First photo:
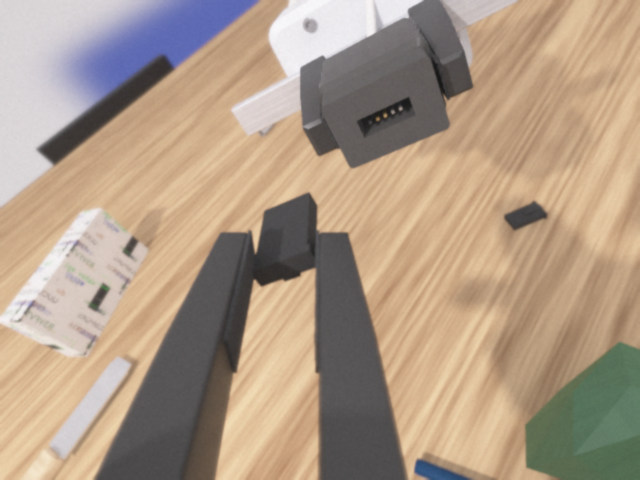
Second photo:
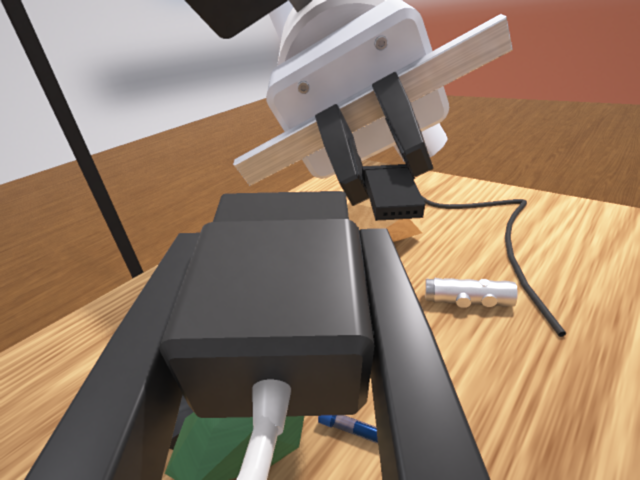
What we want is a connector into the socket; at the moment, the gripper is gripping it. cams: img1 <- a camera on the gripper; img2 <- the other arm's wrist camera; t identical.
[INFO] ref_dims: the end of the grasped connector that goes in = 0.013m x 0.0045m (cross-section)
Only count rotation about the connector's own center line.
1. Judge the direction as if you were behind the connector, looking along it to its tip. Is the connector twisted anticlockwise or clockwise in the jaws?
Anticlockwise
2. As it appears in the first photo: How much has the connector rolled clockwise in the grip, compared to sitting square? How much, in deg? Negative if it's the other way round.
-26
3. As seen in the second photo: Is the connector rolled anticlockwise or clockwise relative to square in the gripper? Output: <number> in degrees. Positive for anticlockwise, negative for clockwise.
-26
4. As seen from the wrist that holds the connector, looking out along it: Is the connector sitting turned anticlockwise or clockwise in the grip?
Anticlockwise
